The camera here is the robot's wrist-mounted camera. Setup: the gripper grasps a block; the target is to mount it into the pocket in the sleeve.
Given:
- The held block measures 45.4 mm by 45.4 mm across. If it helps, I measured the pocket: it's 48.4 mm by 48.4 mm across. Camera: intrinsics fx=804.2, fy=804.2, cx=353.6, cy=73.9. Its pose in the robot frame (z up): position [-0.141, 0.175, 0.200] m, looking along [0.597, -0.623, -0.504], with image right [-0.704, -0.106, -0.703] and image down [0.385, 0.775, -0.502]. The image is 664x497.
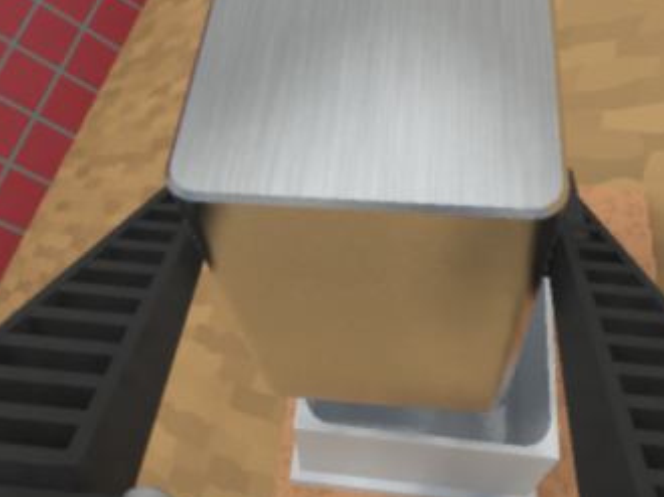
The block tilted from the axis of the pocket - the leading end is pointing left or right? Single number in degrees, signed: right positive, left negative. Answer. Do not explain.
+4.1

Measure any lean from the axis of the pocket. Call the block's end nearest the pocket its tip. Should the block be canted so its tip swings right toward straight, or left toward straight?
Left

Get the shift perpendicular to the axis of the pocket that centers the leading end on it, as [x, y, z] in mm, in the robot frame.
[-6.4, -0.3, -6.6]

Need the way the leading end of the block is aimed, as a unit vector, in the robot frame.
[0.66, -0.03, -0.75]

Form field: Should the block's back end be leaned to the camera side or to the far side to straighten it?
The back end should be leaned 2.1° to the far side.

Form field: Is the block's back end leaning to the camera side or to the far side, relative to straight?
The back end leans 2.1° to the camera side.

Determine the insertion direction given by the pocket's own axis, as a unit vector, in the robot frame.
[0.72, 0.00, -0.70]

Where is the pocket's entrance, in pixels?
(431, 314)

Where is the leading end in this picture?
(390, 288)

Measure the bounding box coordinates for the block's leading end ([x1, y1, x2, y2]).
[266, 186, 503, 410]

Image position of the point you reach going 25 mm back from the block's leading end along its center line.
(387, 231)

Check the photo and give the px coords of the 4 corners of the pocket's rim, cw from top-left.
(331, 202), (542, 224), (552, 449), (301, 420)

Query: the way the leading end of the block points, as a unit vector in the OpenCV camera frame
[0.06, 0.61, 0.79]

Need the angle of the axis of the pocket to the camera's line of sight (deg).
22.9

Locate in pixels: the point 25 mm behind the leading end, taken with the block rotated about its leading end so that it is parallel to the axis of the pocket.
(397, 228)

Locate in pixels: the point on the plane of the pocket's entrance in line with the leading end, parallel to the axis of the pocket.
(388, 311)
